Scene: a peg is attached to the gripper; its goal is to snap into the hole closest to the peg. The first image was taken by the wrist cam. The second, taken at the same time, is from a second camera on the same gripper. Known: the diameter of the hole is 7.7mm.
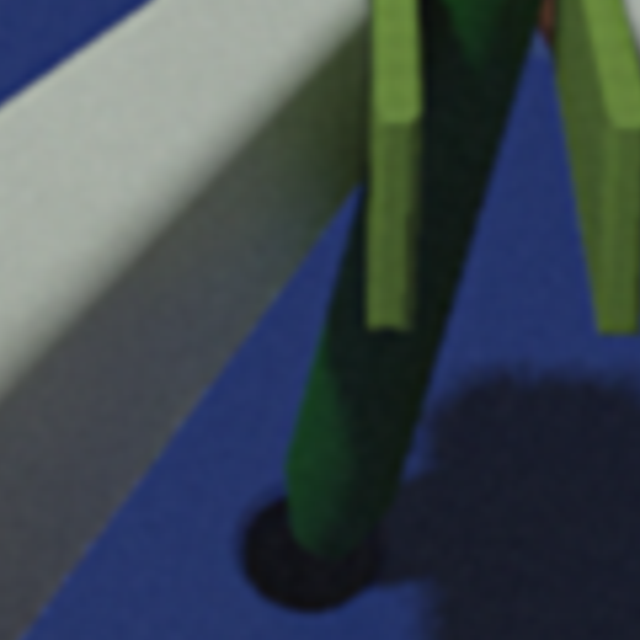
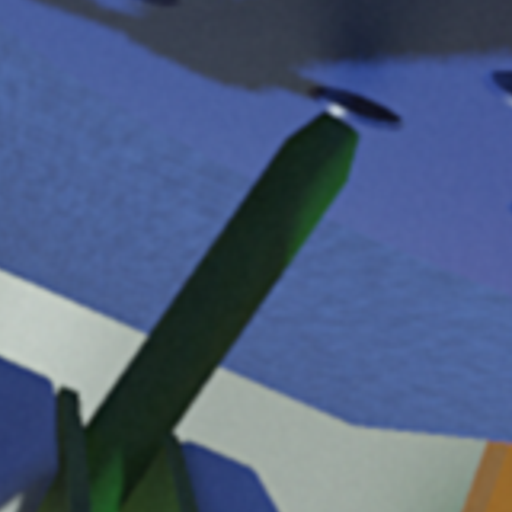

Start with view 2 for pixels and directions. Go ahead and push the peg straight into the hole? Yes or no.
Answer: No. Tilt the peg's back end 13° right and 4° closer to the camera, pivoting on its tip. Move the peg 0.1 cm right and 0.1 cm farther from the camera. Then push it straight in.
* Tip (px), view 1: [326, 529]
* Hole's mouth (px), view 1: [311, 543]
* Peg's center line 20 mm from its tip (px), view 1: [410, 236]
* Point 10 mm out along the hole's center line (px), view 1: [314, 417]
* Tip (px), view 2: [341, 123]
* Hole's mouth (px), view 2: [355, 108]
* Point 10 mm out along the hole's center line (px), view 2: [313, 215]
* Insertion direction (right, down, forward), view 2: [0.40, -0.90, 0.19]
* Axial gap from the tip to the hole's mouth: 0.2 cm
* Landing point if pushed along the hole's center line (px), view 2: [349, 103]
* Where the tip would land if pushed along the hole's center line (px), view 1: [325, 552]

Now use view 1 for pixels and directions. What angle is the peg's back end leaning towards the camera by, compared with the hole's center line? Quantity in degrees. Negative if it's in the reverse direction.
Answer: -7

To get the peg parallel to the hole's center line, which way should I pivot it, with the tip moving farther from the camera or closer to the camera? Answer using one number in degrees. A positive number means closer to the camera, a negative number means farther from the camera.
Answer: -7
